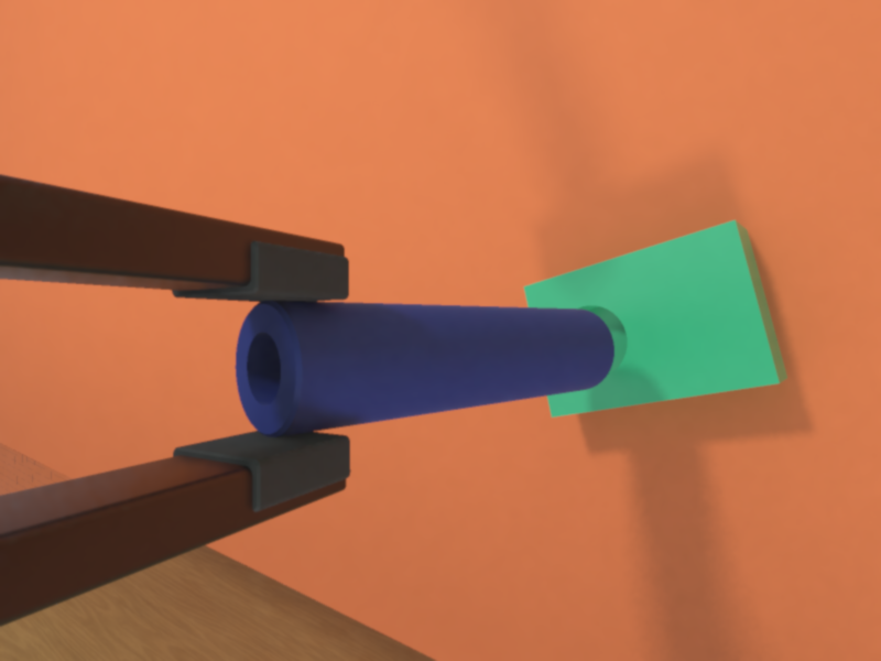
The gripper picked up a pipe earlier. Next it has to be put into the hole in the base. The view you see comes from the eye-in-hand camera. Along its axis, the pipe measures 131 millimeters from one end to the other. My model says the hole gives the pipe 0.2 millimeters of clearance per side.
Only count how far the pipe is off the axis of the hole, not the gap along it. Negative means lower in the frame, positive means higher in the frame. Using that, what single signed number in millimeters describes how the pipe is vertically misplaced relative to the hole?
-2.8 mm

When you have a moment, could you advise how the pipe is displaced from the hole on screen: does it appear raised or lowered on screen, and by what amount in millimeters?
Lowered, 2.8 mm

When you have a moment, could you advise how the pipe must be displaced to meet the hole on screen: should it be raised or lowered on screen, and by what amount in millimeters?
Raised, 2.8 mm

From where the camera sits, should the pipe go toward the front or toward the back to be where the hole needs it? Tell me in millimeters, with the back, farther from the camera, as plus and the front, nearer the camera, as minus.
+6.7 mm

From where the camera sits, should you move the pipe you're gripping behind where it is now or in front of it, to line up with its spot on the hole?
Behind

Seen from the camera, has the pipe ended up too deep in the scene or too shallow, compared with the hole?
Too shallow

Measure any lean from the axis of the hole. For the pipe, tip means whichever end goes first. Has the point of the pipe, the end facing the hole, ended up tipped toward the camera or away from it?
Toward the camera
